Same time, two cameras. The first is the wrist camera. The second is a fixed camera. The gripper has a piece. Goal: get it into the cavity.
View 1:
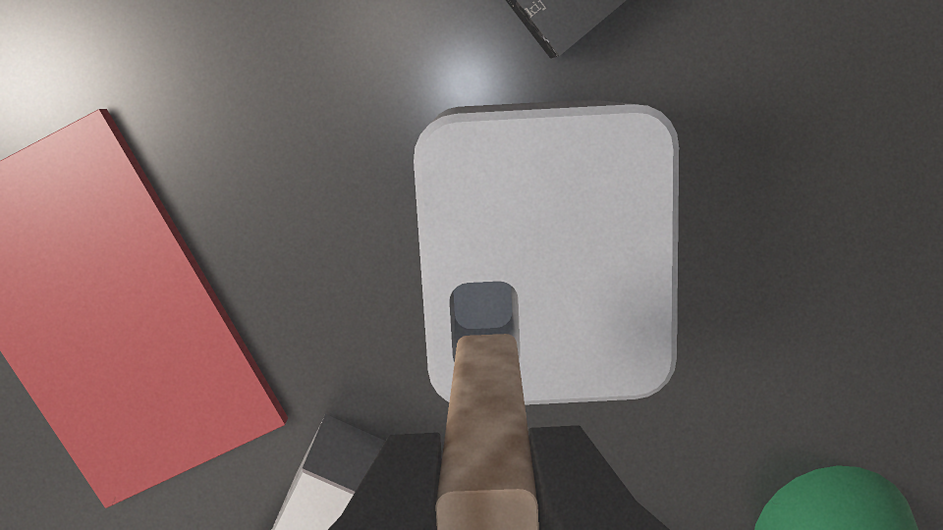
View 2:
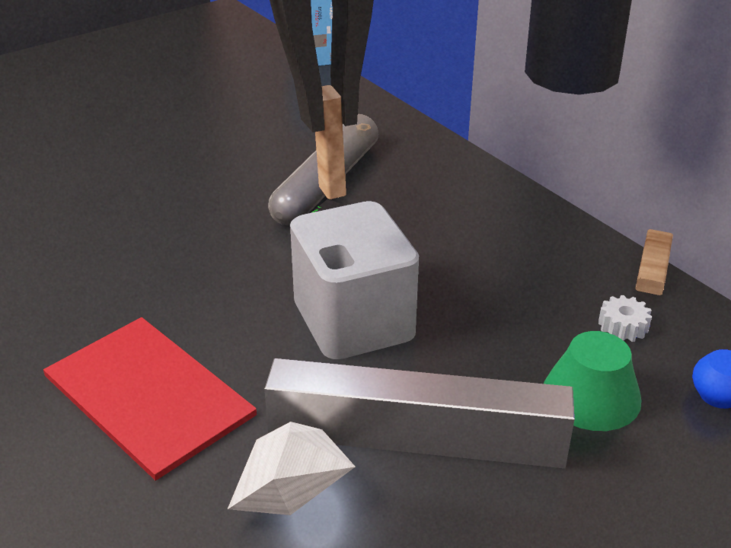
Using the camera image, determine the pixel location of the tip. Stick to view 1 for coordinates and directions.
(488, 379)
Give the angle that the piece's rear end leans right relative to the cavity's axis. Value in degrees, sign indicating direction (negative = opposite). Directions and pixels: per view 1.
-1
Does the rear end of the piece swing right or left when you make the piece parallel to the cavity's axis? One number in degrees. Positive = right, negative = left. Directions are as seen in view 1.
1
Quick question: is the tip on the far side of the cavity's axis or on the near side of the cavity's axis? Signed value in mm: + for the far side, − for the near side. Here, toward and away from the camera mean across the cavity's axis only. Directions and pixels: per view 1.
-3.4
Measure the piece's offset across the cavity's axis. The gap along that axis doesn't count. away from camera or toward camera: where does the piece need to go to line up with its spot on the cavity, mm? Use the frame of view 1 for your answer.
away from camera, 3.4 mm
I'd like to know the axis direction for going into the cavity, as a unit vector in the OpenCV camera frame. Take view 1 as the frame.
[-0.01, -0.23, 0.97]
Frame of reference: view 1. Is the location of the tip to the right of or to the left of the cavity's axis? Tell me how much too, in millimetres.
0.1 mm left
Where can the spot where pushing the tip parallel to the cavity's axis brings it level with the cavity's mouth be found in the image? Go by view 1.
(483, 311)
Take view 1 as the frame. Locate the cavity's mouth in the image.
(485, 327)
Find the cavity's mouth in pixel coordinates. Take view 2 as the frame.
(336, 256)
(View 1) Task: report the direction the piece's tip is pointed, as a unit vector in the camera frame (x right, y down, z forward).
[0.02, -0.19, 0.98]
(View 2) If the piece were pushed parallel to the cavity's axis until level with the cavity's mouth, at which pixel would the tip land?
(333, 253)
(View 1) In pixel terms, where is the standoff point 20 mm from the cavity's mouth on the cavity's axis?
(487, 362)
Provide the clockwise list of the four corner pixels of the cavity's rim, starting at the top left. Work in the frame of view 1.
(448, 283), (517, 280), (521, 370), (453, 373)
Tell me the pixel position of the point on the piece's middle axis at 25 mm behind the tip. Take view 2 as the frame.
(329, 143)
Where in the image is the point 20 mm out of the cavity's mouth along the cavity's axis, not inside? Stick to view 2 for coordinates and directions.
(335, 223)
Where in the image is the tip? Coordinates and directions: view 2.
(332, 190)
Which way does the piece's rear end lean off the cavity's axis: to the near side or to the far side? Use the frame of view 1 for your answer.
near side
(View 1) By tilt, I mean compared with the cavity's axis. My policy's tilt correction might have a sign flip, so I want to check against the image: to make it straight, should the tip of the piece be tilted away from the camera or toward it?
The tip should be tilted toward the camera.
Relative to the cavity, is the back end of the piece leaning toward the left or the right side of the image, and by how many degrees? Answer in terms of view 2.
Toward the left side, 2 degrees
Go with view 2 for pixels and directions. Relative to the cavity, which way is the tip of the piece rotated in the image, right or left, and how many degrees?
Right, 2 degrees
